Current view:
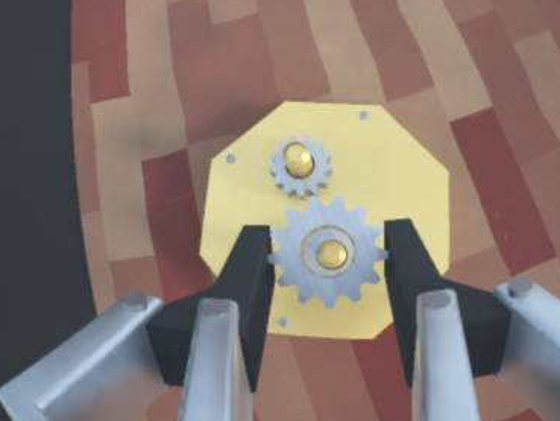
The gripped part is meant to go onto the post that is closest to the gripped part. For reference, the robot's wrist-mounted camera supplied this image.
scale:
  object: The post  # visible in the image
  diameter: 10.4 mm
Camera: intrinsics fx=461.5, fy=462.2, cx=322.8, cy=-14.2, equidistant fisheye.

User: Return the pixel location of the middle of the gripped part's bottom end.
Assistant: (328, 252)
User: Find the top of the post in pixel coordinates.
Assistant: (331, 254)
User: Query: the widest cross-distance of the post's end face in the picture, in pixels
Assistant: 18 px
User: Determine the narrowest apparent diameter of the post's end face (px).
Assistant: 17 px
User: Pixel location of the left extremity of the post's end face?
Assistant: (322, 254)
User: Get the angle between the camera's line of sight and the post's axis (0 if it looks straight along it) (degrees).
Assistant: 0.9 deg
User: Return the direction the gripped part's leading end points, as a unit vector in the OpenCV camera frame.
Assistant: [0.03, 0.56, 0.83]
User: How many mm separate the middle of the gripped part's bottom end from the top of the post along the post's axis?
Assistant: Can't tell exactly when looking along the axis: about 46 to 64 mm. A look from the side would help.
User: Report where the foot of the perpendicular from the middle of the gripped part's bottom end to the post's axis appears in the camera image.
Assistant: (328, 253)
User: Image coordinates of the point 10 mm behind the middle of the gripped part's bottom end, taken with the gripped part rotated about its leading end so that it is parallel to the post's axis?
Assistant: (327, 251)
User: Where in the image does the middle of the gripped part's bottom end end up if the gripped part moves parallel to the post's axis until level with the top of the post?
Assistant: (331, 253)
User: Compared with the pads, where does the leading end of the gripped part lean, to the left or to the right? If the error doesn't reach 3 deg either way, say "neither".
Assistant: neither
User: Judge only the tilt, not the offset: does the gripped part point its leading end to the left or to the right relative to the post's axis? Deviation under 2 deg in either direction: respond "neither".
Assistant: neither
